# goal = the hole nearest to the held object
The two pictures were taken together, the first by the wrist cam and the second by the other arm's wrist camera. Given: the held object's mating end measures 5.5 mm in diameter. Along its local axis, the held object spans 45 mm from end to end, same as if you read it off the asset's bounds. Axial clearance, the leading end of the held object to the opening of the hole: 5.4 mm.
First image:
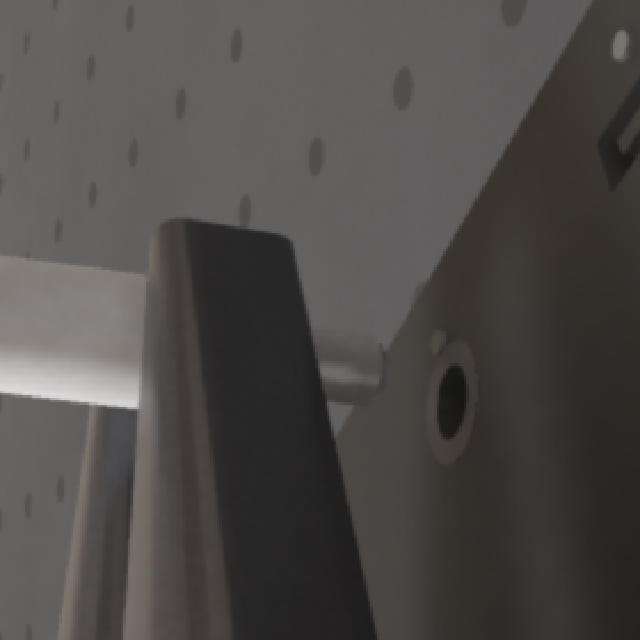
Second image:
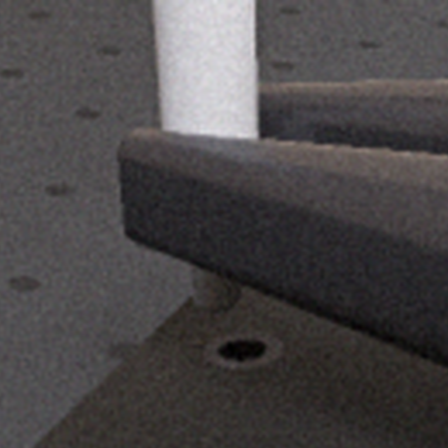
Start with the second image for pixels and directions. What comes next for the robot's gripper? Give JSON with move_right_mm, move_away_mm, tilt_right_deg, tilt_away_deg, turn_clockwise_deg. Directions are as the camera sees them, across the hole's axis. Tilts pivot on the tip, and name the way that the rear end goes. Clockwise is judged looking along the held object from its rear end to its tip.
{"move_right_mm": 2.7, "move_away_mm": -0.3, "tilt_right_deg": 0, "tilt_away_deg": 1, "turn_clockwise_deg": 0}
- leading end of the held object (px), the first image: [378, 372]
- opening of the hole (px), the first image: [452, 401]
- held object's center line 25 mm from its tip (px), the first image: [63, 331]
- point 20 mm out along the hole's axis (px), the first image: [203, 365]
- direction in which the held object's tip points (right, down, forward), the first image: [0.97, 0.16, 0.21]
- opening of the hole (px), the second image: [242, 350]
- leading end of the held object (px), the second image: [217, 305]
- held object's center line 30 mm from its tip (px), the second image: [203, 8]
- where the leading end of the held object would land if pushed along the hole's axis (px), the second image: [219, 350]
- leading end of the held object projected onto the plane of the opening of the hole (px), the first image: [442, 381]
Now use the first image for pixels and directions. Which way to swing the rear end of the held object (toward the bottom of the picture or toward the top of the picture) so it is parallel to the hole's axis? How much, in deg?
up, 1°
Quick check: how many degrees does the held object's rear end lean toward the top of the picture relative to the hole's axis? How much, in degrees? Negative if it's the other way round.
-1
